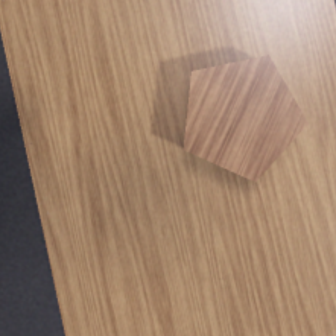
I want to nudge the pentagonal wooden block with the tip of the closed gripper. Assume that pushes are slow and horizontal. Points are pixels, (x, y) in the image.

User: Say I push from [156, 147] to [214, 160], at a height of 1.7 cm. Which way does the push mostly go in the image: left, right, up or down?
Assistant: right

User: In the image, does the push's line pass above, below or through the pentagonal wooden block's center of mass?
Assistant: Below it

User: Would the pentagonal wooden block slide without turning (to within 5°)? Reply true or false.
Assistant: false
